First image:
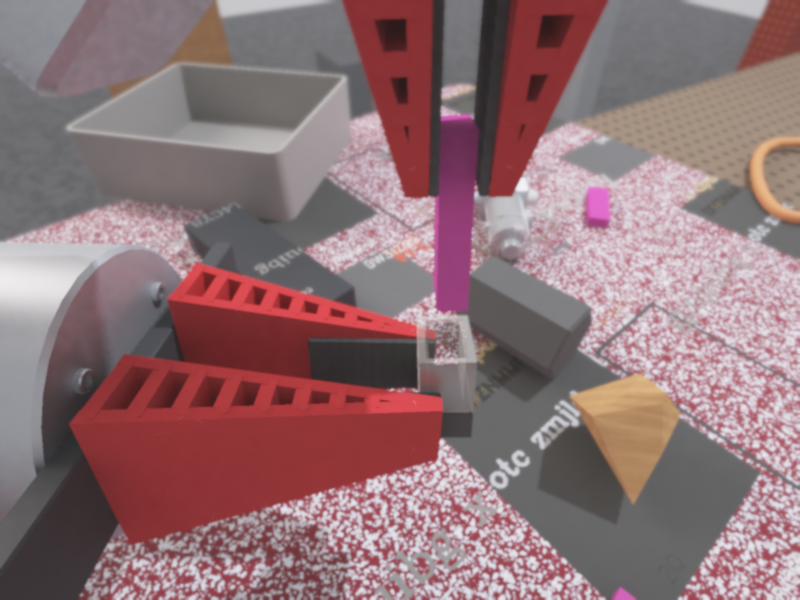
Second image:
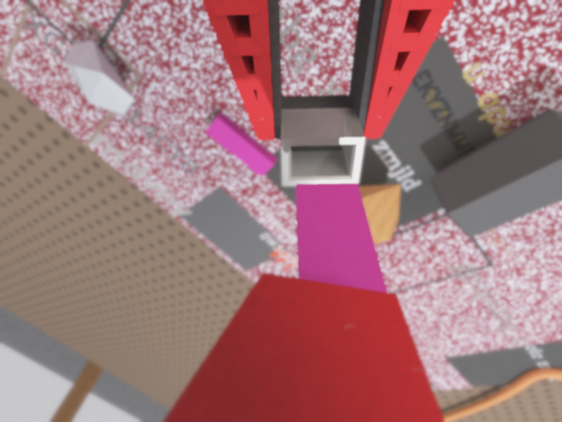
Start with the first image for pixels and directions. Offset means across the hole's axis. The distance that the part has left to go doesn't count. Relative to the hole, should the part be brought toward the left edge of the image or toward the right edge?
It should be brought toward the left edge.
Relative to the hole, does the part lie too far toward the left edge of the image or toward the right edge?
It lies too far toward the right edge.
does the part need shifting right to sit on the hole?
no
